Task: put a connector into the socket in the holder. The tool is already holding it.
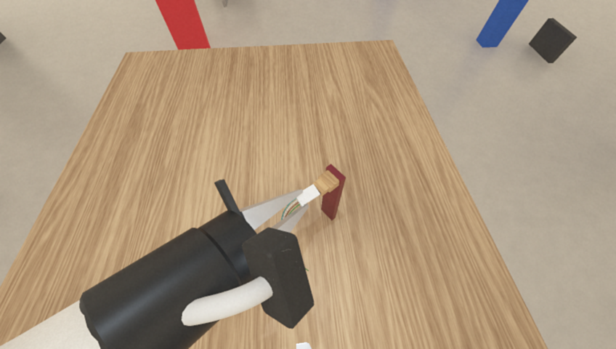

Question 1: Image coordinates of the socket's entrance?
[317, 189]

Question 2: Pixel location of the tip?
[316, 189]

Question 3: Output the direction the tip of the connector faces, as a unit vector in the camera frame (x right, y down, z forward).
[0.82, -0.48, 0.31]

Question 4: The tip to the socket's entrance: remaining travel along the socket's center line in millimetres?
1 mm

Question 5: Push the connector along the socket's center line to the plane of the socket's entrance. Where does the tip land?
[317, 189]

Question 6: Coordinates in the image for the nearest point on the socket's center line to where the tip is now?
[316, 190]

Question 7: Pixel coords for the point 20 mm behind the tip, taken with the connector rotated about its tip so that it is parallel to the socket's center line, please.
[302, 200]

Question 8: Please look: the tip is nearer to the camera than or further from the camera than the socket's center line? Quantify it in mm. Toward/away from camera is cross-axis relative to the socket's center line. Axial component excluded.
Unclear from this view: somewhere between 3 mm nearer and 10 mm further. I'd look again from closer, or from another side.

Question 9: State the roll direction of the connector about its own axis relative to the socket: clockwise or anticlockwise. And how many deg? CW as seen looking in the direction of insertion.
Hard to tell from this view: somewhere between 28 deg clockwise and 11 deg anticlockwise. I'd look again from closer, or from another side.

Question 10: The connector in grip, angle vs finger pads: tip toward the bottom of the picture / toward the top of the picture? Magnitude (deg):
Up, 4 deg

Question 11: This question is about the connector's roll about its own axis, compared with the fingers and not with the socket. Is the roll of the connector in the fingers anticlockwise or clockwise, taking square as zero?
Anticlockwise

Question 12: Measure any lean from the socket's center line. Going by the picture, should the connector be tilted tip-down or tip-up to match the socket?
tip-up

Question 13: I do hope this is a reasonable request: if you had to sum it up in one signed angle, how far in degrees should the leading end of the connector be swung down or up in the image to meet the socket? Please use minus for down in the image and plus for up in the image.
+5°

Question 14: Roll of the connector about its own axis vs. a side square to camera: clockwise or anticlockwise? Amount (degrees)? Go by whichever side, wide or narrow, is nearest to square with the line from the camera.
Hard to tell from this view: somewhere between 22 deg clockwise and 17 deg anticlockwise. A closer look or another angle would help.
